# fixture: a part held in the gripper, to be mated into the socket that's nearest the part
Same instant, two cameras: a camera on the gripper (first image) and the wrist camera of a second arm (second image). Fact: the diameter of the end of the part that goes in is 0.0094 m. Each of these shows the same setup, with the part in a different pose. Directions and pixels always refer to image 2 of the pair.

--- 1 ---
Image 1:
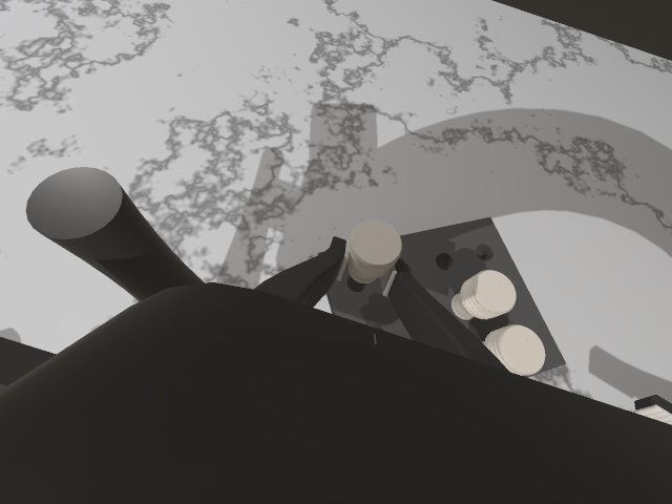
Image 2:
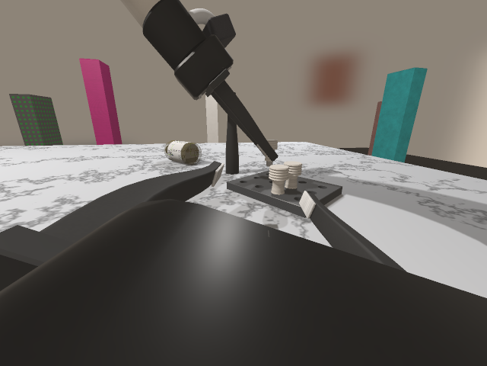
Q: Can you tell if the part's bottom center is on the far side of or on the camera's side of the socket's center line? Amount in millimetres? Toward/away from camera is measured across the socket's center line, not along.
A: Far side, 0.2 mm

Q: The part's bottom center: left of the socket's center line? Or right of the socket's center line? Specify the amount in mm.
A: Left, 0.5 mm

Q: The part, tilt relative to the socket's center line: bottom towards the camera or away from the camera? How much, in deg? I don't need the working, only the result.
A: Towards, 2.3 degrees
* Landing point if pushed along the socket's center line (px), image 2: [269, 174]
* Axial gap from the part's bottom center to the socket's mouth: 11.8 mm

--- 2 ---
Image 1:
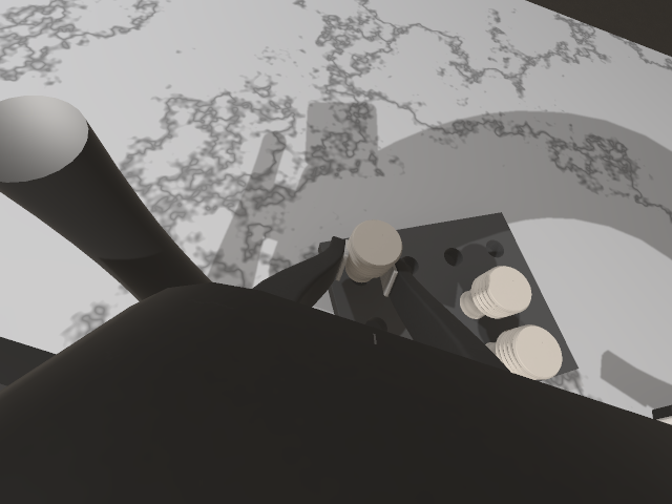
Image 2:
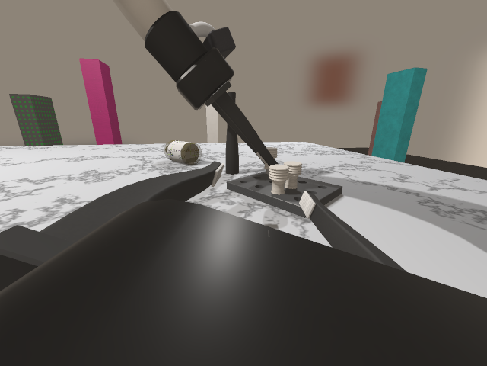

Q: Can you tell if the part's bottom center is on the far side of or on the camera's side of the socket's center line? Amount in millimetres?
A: Far side, 2.0 mm

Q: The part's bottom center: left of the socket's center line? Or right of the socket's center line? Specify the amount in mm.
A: Left, 0.8 mm

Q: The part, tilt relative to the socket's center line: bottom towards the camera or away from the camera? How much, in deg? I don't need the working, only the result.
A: 0.0 degrees
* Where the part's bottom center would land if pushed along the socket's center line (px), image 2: [268, 173]
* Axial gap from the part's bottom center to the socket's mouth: 0.1 mm
